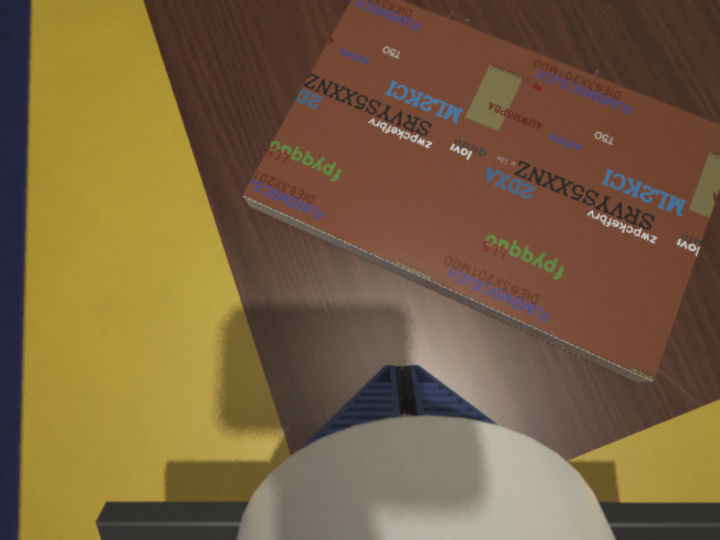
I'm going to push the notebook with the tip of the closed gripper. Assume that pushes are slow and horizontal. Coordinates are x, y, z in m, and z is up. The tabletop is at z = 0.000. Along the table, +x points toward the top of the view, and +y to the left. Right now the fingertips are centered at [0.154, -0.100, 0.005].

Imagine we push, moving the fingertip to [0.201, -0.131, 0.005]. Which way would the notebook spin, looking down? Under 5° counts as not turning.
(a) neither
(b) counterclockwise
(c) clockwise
b
